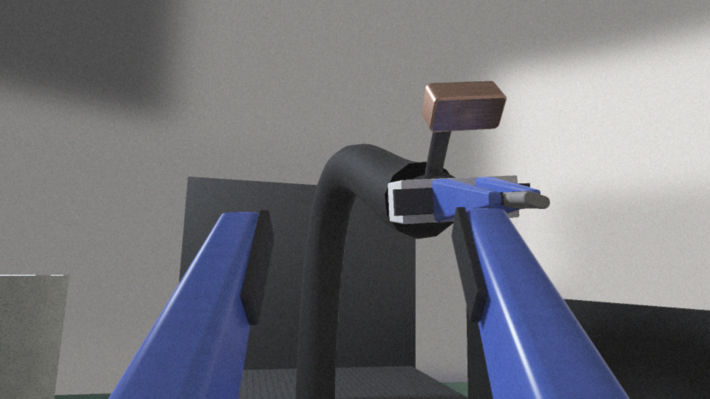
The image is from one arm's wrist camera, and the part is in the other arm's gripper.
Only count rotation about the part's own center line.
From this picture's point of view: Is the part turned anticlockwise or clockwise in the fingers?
Clockwise
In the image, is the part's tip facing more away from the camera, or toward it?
Toward
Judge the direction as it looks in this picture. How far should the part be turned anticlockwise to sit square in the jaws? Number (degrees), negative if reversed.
+20
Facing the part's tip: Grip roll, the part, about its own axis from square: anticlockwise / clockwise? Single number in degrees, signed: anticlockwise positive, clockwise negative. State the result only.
-20
